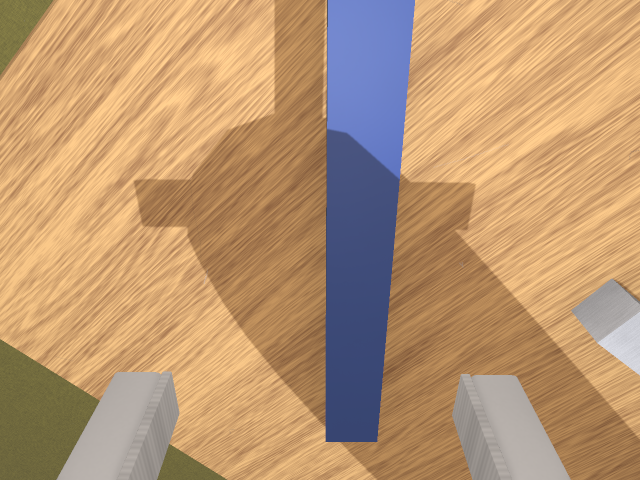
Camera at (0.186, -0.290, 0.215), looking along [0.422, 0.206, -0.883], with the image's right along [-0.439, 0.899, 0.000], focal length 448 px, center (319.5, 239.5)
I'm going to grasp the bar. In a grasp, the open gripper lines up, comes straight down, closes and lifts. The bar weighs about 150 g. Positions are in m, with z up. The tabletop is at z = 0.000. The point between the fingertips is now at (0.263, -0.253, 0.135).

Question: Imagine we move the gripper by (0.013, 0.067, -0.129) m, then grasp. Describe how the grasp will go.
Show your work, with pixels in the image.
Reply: Open fingertips: (355, 264) and (481, 265)
Their height above the table: 0.006 m
Way in: a finger hits the bar at (331, 285).
Answer: A finger hits the bar on the way in.

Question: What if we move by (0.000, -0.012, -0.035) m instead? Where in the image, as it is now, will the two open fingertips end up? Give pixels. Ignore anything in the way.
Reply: (172, 294) and (394, 296)

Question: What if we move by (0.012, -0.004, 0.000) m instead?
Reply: (148, 416) and (418, 418)
